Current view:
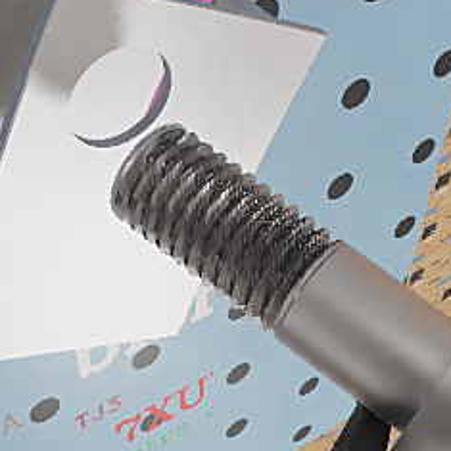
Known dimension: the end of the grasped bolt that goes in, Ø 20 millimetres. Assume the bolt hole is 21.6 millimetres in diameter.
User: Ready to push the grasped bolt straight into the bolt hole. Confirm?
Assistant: No. Tilt the grasped bolt's rear end 10° left and 17° closer to the camera, pivoting on its tip. Shift the grasped bolt 4.9 mm right and 1.4 mm closer to the camera. Then slide it straight in.
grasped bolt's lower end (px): (146, 168)
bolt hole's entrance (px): (121, 98)
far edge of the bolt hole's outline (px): (147, 128)
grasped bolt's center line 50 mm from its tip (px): (378, 340)
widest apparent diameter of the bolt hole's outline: 118 px
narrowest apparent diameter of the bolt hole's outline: 84 px
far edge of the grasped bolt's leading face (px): (160, 186)
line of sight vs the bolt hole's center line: 43°
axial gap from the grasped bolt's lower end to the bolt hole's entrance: 16.4 mm
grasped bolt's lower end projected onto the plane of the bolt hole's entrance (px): (104, 120)
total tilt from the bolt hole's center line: 20°
